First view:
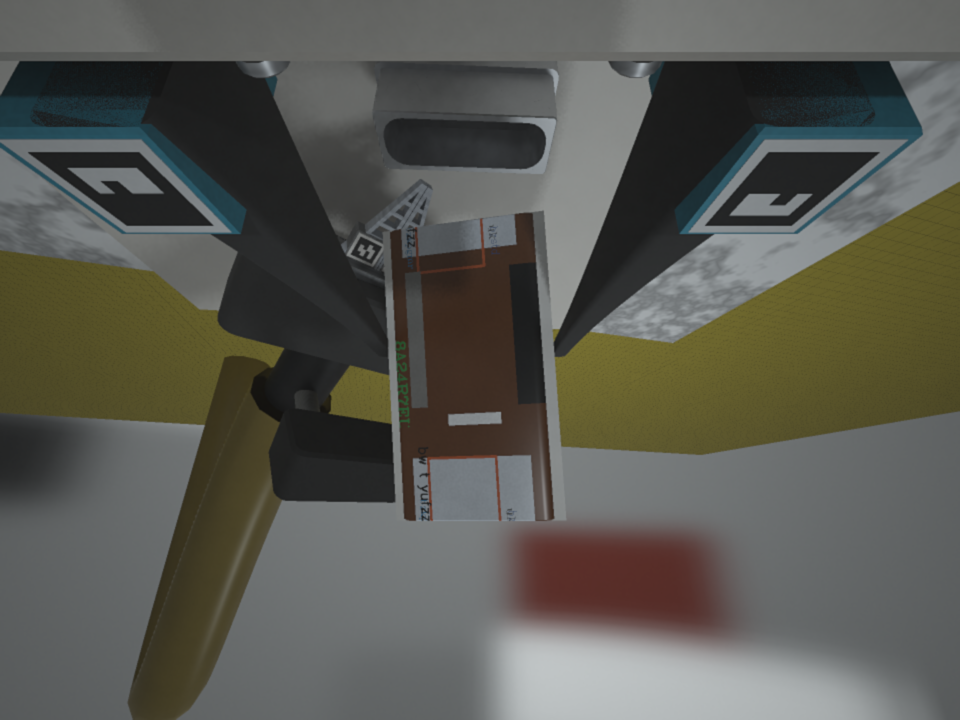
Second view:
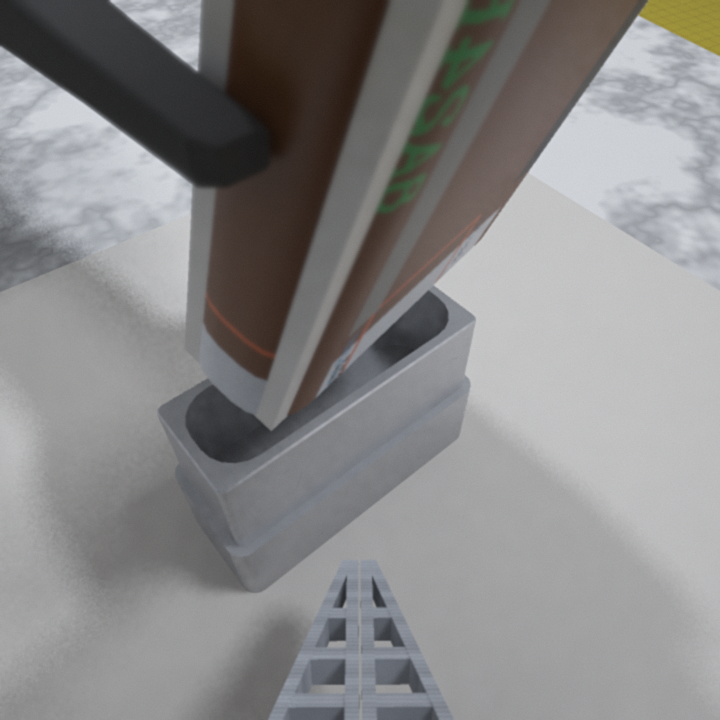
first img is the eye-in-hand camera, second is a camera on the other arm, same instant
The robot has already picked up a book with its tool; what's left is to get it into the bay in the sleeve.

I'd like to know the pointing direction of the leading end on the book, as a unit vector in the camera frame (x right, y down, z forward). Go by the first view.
[-0.06, -1.00, 0.06]

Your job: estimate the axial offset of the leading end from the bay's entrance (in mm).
32 mm

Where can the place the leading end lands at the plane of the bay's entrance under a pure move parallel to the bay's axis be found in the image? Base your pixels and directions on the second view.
[361, 393]

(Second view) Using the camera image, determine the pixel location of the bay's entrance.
[325, 360]

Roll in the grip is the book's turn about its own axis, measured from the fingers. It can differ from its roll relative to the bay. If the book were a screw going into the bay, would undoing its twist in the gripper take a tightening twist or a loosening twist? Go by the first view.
It would take a tightening twist of 10 degrees.

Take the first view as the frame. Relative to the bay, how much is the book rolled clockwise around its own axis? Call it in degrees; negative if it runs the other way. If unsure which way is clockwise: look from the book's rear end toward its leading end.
-12

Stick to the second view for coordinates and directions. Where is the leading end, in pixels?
[361, 275]

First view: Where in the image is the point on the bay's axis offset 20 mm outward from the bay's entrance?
[463, 183]

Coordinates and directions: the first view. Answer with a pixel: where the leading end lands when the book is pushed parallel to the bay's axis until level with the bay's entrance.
[466, 170]

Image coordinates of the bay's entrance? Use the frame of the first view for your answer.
[465, 145]

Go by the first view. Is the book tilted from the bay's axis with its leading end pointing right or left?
Left

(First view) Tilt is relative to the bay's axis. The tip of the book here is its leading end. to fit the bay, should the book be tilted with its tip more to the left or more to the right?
right

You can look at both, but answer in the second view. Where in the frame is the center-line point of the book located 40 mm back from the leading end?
[463, 57]

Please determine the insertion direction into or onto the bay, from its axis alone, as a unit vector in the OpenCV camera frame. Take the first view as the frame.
[0.02, -0.93, 0.37]

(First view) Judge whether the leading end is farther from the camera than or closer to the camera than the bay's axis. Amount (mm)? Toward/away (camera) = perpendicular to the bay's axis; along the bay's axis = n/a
Farther, 11 mm

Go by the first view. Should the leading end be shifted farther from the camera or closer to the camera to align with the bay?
Closer

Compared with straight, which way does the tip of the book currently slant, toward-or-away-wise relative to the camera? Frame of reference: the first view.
Toward the camera

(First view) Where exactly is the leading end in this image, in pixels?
[463, 230]

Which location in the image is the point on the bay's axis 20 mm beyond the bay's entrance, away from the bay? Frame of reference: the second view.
[320, 292]
